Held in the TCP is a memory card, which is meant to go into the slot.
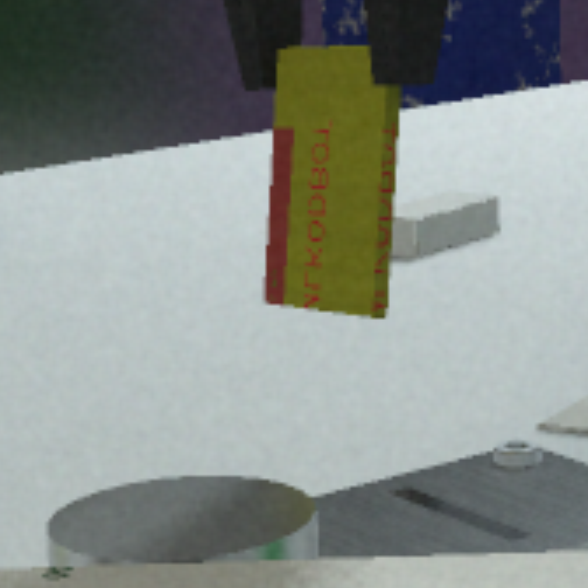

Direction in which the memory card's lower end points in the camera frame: [-0.07, 1.00, 0.07]
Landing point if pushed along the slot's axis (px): x=333, y=492
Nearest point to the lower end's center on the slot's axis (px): x=450, y=325
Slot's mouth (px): x=458, y=513
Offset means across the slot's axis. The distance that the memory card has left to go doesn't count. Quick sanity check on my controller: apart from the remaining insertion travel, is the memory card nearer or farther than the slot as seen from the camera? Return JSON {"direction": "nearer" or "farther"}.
{"direction": "farther"}
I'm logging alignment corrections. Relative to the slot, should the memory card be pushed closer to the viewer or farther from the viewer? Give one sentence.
It should be pushed closer to the viewer.
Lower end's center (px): x=323, y=310
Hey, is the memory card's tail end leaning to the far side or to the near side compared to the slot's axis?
Far side
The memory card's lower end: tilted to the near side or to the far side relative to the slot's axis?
Near side
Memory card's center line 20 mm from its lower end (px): x=332, y=146
